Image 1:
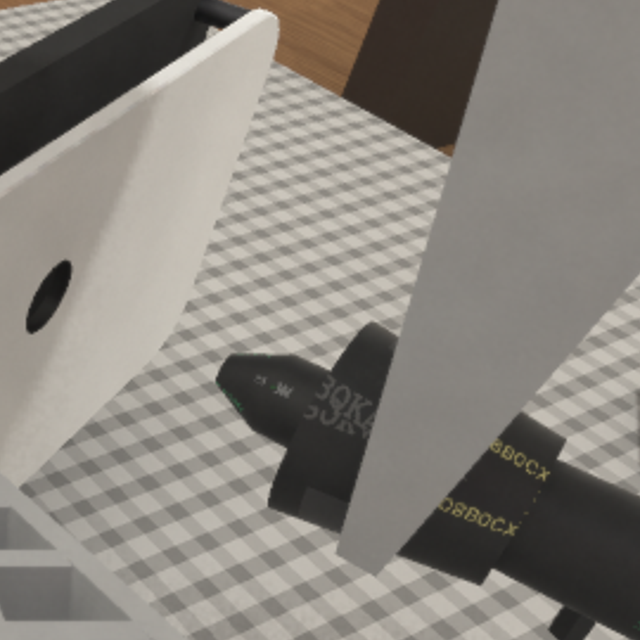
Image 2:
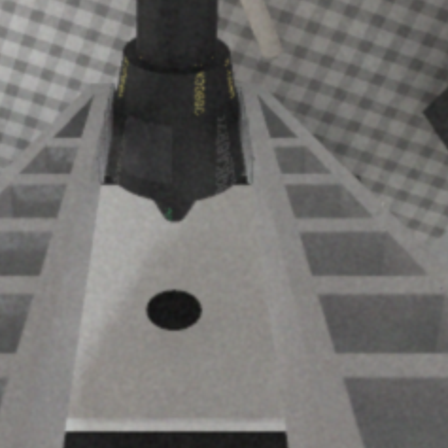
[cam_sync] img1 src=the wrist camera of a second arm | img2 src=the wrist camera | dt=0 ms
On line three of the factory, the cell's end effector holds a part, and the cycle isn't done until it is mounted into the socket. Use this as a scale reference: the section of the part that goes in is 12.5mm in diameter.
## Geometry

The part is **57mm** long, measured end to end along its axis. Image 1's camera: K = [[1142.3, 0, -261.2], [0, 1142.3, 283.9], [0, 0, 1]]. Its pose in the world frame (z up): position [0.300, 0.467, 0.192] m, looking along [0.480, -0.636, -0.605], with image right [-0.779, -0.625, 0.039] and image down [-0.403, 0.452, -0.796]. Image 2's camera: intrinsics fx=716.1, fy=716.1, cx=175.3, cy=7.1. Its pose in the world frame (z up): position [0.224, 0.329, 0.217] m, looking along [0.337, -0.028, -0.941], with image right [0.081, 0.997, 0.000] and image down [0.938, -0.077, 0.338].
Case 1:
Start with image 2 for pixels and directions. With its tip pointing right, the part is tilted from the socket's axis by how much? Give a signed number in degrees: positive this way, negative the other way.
-1
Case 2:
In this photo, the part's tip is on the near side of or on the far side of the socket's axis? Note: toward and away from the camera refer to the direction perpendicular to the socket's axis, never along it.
near side
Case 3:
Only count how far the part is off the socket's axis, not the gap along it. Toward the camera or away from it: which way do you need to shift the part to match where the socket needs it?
Away
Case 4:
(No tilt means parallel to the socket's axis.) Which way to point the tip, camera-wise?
Toward the camera.
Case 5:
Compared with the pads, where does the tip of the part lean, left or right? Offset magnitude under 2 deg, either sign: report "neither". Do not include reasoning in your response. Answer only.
neither
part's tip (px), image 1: (224, 368)
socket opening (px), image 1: (49, 297)
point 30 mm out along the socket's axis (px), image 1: (224, 386)
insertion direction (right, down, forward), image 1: [-0.73, -0.44, 0.53]
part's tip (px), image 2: (174, 215)
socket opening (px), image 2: (174, 309)
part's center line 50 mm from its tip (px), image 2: (177, 4)
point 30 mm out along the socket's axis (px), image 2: (173, 203)
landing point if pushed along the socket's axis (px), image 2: (174, 319)
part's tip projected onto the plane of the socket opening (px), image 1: (52, 282)
